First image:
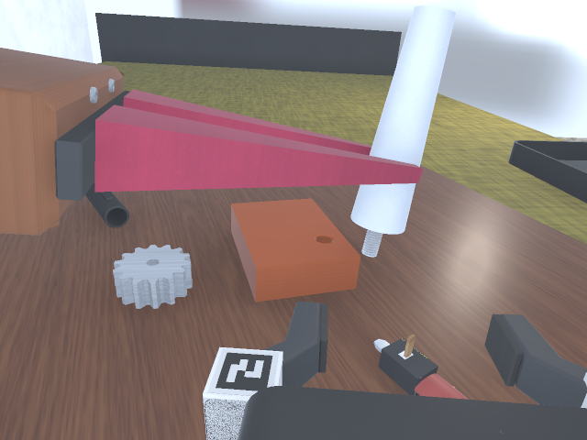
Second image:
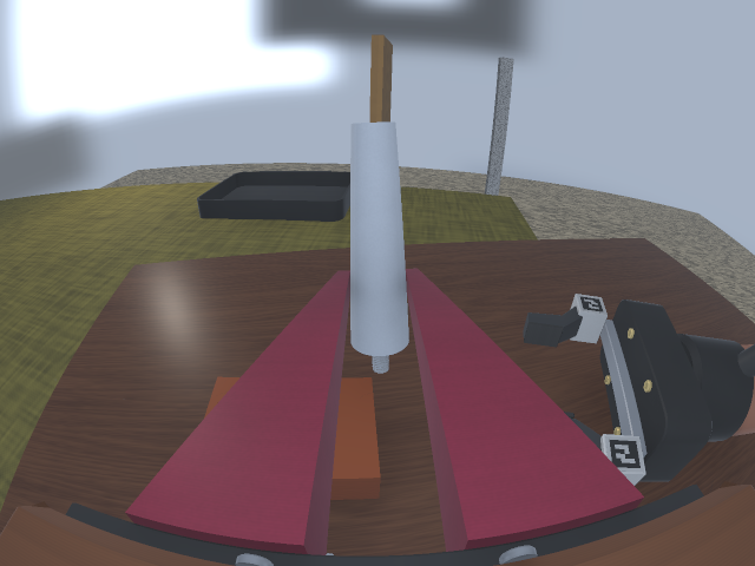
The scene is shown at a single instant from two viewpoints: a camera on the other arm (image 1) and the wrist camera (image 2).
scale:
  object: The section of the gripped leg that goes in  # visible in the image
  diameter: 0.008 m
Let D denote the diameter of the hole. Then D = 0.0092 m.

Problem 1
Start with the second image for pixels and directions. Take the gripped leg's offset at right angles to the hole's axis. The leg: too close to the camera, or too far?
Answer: Too far
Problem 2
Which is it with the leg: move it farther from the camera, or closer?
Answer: Move it closer to the camera, 14 mm.
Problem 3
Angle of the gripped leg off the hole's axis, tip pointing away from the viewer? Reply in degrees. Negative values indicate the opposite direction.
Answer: -8
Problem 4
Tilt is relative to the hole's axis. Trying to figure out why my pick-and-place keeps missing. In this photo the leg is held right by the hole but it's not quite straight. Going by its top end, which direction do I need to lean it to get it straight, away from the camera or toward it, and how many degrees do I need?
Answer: Toward the camera, 8°
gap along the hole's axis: 4 mm
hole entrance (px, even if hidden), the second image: (326, 397)
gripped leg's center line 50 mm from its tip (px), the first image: (395, 155)
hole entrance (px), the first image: (324, 238)
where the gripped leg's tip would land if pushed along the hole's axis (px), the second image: (380, 374)
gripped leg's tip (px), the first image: (369, 253)
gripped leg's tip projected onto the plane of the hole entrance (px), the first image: (368, 260)
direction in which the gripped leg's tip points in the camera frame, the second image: [0.03, 0.91, 0.41]
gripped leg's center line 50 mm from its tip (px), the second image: (377, 270)
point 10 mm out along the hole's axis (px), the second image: (325, 382)
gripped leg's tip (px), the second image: (380, 368)
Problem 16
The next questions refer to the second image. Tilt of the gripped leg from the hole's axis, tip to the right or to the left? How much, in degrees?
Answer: right, 2°
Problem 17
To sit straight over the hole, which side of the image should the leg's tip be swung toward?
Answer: Left
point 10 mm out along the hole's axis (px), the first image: (325, 222)
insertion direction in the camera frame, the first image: [-0.06, 0.90, 0.43]
